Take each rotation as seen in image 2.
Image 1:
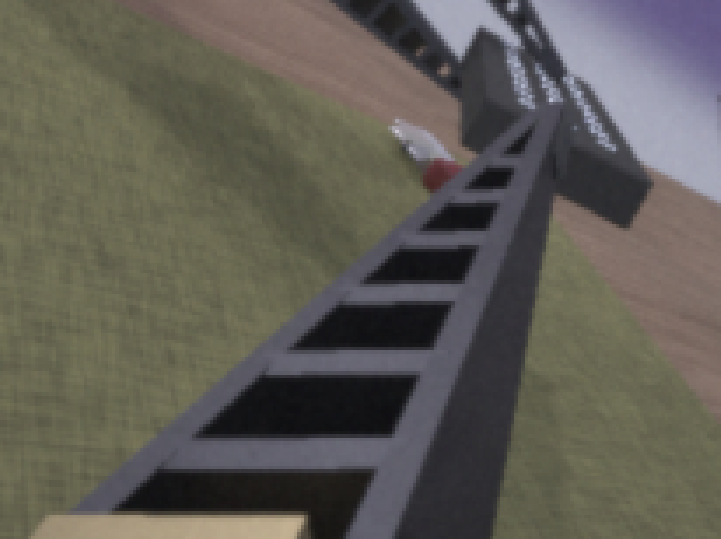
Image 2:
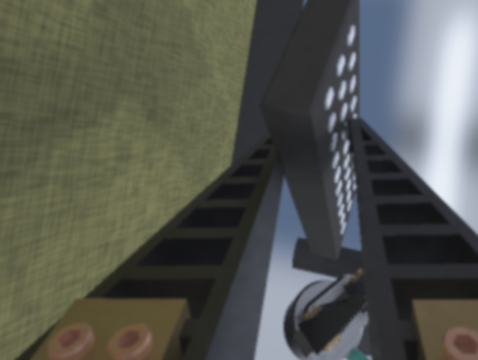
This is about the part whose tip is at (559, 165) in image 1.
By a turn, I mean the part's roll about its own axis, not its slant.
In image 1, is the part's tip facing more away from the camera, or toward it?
Toward
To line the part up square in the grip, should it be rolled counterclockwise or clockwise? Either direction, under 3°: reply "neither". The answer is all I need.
Counterclockwise
